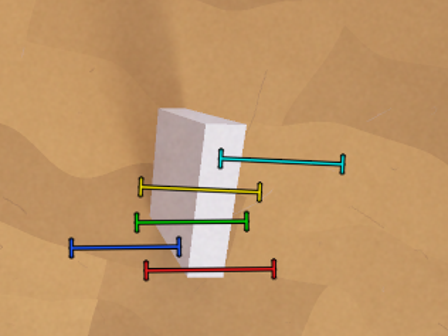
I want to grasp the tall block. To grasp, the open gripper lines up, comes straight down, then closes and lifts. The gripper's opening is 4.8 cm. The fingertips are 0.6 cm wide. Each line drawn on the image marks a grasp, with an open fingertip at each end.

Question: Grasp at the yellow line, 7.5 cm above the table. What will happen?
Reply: It's held firmly, and lifts cleanly.
